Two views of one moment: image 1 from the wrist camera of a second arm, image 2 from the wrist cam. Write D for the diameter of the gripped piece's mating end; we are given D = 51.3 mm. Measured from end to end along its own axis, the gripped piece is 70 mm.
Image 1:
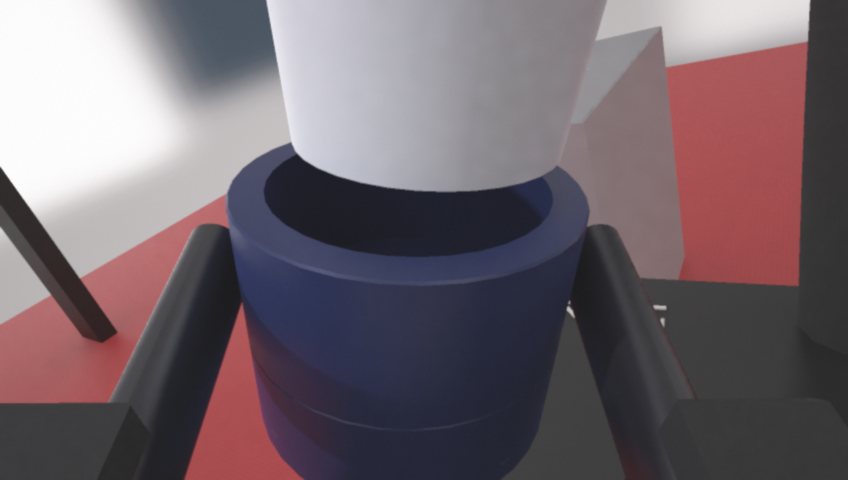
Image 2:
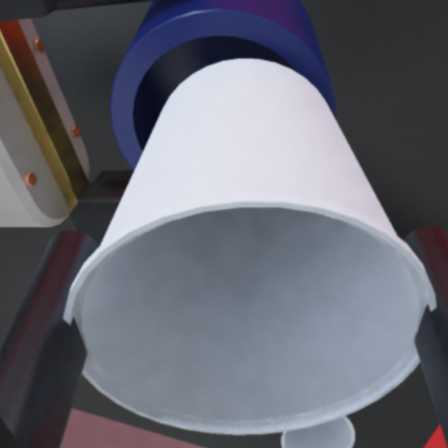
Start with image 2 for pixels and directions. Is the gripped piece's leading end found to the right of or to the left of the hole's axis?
right
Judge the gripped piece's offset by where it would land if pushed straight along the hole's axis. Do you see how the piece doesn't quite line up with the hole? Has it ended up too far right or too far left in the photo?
It's ended up too far right.
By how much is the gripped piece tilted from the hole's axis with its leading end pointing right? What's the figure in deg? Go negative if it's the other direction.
-1
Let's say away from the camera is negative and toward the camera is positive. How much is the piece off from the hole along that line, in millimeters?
-2 mm
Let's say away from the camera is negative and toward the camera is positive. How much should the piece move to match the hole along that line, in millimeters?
+2 mm
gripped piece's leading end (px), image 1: [427, 137]
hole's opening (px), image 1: [409, 181]
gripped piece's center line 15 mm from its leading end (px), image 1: [431, 56]
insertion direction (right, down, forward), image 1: [-0.04, 0.86, 0.51]
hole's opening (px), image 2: [224, 127]
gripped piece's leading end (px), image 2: [247, 145]
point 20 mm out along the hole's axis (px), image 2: [222, 164]
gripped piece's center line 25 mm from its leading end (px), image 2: [248, 197]
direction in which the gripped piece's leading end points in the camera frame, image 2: [-0.05, -0.66, 0.75]
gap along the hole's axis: 7 mm
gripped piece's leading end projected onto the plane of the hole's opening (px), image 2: [247, 134]
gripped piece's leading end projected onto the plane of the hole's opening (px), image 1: [425, 169]
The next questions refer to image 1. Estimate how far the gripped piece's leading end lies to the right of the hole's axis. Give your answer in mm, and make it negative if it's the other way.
3
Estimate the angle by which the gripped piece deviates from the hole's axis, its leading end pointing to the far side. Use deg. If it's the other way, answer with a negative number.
-1
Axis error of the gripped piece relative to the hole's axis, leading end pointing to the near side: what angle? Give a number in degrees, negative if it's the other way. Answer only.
1
